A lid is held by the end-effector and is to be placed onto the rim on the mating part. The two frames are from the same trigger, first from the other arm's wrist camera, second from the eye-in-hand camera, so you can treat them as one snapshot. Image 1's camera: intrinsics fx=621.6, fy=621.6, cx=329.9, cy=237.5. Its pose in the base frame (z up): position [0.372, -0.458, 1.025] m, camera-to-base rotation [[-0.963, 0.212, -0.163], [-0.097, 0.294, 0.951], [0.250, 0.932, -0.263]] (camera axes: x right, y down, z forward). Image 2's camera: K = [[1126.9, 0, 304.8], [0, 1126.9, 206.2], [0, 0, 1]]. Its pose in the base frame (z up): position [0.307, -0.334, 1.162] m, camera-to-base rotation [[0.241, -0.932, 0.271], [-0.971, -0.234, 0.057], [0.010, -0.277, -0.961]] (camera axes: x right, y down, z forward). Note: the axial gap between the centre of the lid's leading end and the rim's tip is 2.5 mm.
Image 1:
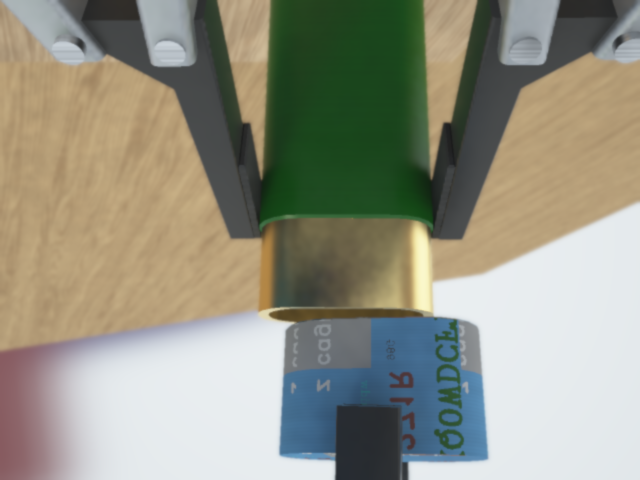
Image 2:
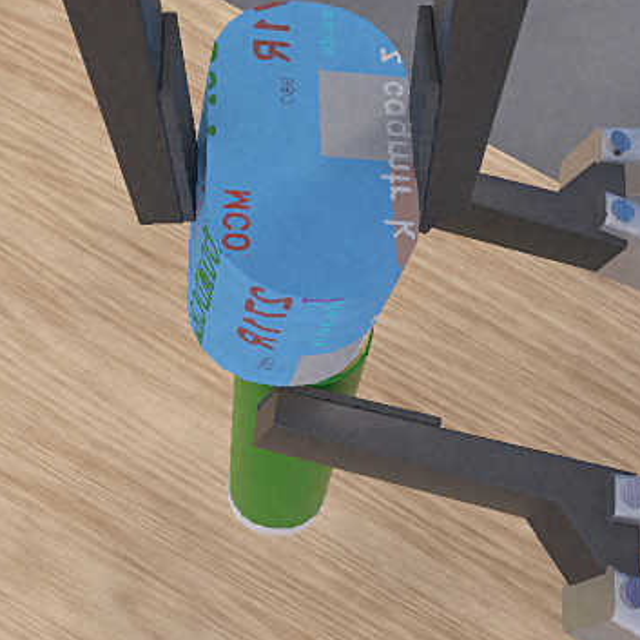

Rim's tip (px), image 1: [345, 316]
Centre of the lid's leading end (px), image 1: [380, 332]
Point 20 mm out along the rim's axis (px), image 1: [345, 413]
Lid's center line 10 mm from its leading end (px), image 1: [381, 378]
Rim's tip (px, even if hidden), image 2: [322, 210]
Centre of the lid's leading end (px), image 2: [279, 243]
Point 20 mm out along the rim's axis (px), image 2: [335, 131]
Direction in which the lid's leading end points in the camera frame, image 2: [-0.17, 0.50, 0.85]
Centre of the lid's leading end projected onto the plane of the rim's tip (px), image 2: [278, 251]
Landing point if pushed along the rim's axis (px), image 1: [380, 320]

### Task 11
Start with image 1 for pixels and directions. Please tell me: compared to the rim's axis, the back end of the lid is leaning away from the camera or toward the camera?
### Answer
Toward

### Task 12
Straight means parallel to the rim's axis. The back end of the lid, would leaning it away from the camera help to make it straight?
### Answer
Yes

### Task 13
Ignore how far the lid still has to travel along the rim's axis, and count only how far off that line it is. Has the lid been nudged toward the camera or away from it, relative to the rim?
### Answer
Away from it

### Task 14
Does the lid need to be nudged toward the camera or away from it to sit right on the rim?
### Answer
Toward it

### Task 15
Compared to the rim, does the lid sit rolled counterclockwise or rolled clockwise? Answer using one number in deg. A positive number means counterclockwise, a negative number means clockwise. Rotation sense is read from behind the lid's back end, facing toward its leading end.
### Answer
7.6

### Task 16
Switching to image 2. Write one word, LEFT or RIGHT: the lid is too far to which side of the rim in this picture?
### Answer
LEFT

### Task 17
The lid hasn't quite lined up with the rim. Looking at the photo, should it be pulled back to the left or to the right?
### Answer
It should be pulled back to the right.
